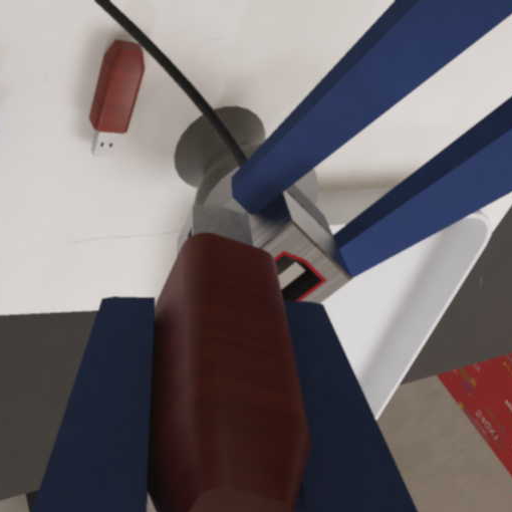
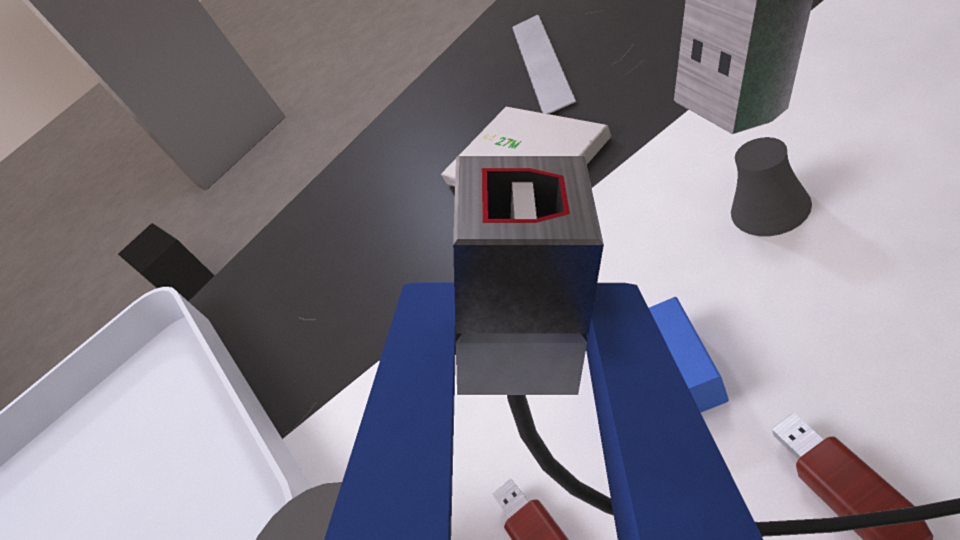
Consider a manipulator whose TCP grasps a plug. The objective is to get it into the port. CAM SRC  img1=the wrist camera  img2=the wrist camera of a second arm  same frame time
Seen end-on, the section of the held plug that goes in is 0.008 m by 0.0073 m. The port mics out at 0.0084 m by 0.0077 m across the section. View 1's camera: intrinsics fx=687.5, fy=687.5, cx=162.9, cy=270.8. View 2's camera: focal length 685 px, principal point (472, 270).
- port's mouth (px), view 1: (285, 281)
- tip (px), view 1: (210, 230)
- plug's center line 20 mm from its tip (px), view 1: (217, 329)
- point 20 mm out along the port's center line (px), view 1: (306, 360)
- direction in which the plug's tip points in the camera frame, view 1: [0.02, -0.58, 0.81]
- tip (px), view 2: (733, 109)
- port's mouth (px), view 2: (524, 194)
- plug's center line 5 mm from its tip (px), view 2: (743, 55)
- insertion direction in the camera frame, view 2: [0.00, 0.73, 0.68]
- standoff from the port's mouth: 10.4 mm
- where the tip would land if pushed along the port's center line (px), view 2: (707, 200)
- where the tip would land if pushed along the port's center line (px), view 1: (207, 198)

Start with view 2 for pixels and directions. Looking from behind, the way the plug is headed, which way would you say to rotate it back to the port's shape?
Clockwise.

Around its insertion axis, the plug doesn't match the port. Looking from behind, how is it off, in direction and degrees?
Counter-clockwise by 25°

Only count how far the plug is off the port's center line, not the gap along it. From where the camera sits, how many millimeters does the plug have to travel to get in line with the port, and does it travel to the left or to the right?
18.3 mm, to the left

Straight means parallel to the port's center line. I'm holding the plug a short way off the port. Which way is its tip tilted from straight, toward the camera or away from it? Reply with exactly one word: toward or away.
toward

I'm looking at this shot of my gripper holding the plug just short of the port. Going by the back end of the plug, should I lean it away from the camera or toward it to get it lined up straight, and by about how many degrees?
Toward the camera, 3°

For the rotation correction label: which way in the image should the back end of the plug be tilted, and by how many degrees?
Right, 5°

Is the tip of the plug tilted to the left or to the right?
The tip is tilted to the right.
